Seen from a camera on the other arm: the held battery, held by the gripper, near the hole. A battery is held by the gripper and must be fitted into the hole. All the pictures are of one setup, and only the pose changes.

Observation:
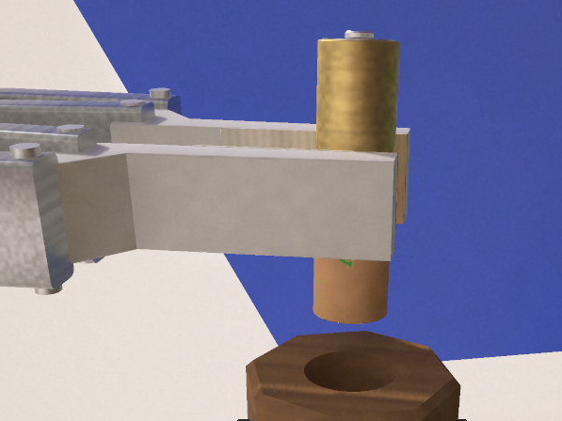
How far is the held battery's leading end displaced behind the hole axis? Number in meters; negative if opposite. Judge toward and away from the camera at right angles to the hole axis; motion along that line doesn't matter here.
0.0124
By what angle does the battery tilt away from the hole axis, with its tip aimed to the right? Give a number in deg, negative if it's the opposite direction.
-1
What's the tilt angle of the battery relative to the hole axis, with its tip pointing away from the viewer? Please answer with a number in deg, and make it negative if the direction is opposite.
-3
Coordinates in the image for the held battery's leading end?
[350, 313]
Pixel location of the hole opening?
[350, 370]

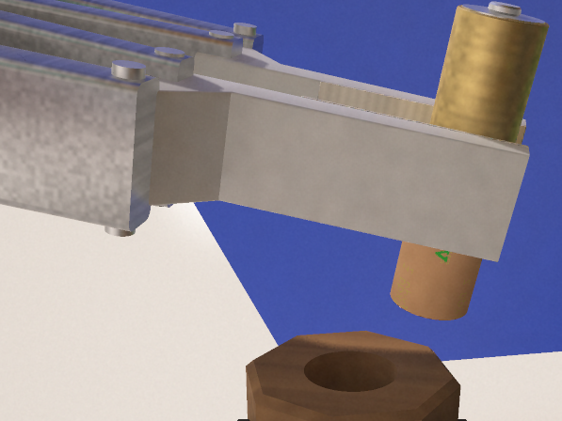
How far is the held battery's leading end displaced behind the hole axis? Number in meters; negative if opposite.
0.0051
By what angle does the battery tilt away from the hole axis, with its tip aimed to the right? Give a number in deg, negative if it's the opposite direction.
-10
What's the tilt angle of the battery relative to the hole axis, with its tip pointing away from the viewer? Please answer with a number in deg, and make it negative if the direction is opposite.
5
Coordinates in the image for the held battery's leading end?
[428, 302]
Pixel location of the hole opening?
[350, 370]

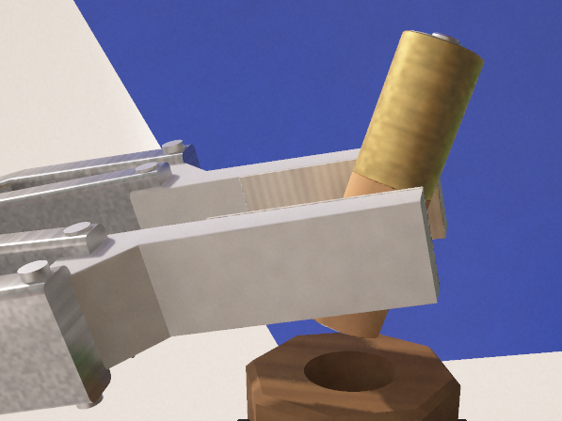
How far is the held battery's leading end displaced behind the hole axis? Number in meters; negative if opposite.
0.0000
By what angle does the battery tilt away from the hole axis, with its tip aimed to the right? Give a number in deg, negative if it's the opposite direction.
-19
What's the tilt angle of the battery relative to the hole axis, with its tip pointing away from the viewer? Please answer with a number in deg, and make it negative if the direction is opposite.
-9
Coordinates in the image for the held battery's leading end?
[340, 323]
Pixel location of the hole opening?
[350, 370]

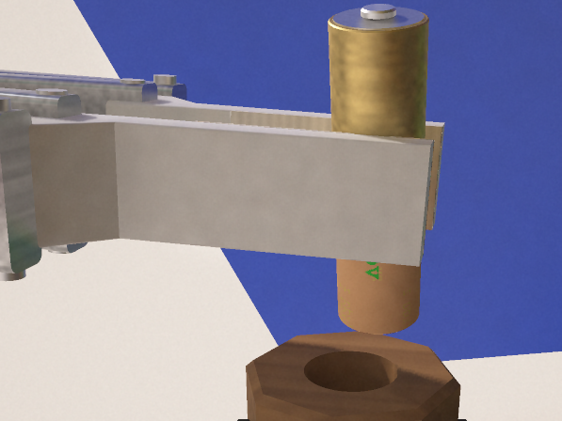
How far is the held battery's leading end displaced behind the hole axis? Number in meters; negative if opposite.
-0.0004
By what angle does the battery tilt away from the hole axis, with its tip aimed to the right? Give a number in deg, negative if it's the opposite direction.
2
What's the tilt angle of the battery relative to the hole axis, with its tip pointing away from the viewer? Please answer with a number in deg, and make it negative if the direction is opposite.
12
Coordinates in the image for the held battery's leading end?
[378, 313]
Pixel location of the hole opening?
[350, 370]

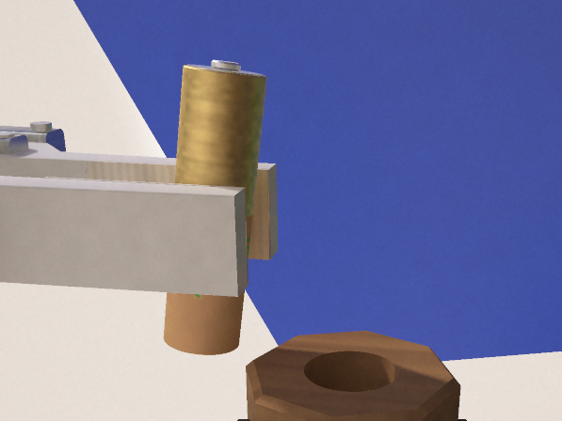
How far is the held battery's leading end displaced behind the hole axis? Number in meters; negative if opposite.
0.0099
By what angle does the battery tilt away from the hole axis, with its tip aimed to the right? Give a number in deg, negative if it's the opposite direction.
-7
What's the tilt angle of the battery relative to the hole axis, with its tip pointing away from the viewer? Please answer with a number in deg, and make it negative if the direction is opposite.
-3
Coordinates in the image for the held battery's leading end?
[201, 342]
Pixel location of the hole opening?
[350, 370]

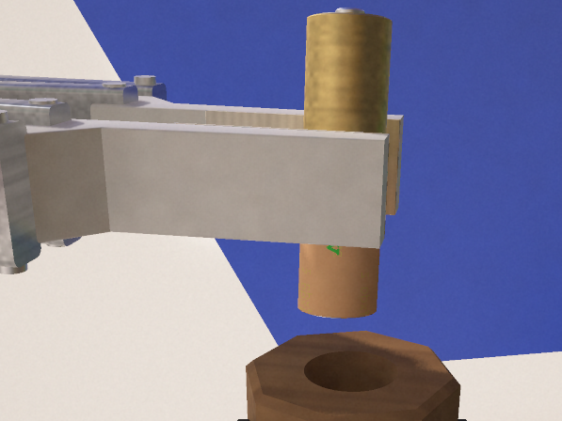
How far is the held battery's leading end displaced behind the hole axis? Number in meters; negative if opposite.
0.0034
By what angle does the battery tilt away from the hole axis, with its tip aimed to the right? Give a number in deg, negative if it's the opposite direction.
-2
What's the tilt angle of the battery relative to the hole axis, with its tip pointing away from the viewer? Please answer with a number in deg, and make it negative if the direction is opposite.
-9
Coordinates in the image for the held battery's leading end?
[337, 310]
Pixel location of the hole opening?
[350, 370]

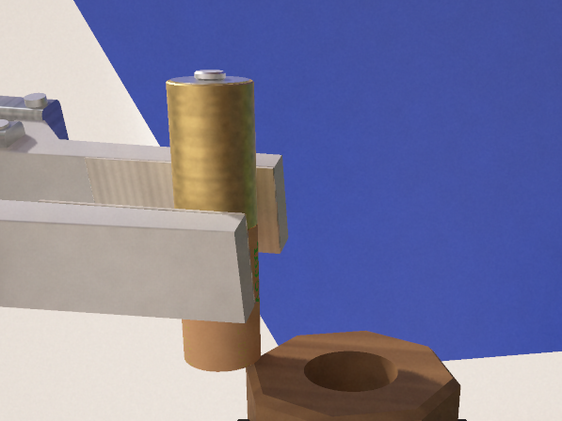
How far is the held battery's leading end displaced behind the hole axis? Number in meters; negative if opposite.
0.0060
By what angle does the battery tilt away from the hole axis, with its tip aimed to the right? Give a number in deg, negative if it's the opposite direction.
0
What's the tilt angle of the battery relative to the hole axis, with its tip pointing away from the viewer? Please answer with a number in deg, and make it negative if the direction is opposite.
0
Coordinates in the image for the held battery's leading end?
[222, 356]
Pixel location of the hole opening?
[350, 370]

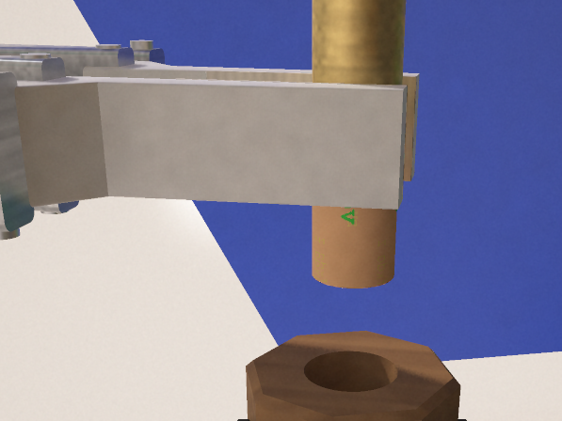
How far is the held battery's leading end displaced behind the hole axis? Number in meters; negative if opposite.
0.0000
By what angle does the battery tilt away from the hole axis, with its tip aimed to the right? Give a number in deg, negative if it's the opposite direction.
0
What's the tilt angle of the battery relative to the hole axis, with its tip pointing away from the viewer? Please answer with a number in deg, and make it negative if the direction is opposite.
0
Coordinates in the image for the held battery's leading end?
[353, 276]
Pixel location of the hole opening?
[350, 370]
